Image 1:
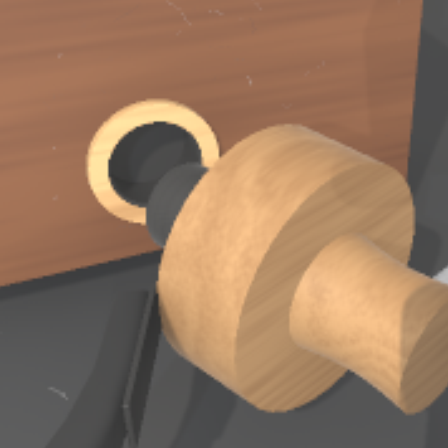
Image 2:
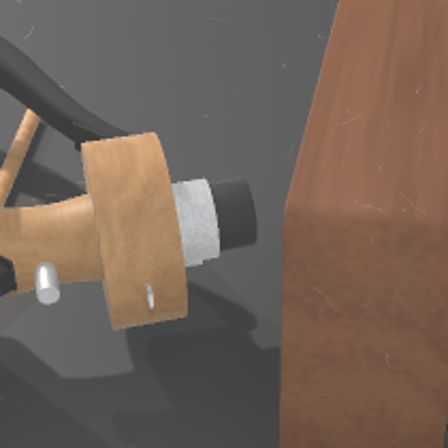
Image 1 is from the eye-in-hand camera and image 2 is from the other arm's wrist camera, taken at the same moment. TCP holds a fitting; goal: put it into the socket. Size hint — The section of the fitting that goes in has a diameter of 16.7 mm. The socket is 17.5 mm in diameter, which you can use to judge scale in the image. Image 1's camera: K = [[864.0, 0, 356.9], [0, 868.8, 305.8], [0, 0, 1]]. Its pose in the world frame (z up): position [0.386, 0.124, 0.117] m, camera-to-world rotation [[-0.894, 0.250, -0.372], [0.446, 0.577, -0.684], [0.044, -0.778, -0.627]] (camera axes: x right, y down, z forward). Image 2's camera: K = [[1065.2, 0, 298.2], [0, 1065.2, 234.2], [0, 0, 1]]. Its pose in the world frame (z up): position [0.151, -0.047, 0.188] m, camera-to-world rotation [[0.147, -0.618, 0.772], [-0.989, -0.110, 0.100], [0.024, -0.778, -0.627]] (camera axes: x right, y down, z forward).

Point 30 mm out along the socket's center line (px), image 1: [206, 248]
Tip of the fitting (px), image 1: [179, 204]

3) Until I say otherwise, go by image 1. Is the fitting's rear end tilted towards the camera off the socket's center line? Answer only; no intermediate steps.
No

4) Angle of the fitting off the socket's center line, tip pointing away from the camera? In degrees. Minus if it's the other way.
-10.5
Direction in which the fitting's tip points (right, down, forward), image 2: [0.96, -0.17, 0.21]
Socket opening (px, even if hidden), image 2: [311, 218]
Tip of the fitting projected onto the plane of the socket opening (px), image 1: [156, 165]
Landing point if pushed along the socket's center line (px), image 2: [311, 218]
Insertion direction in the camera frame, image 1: [-0.45, -0.58, 0.68]

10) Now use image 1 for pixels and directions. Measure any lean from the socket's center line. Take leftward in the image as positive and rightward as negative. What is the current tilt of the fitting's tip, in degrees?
21.9°

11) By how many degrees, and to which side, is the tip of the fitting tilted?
21.9° to the left
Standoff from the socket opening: 15 mm
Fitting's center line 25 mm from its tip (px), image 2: [147, 228]
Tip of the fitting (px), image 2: [249, 211]
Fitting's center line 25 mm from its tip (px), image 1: [279, 261]
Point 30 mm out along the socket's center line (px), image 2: [189, 205]
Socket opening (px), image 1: [156, 166]
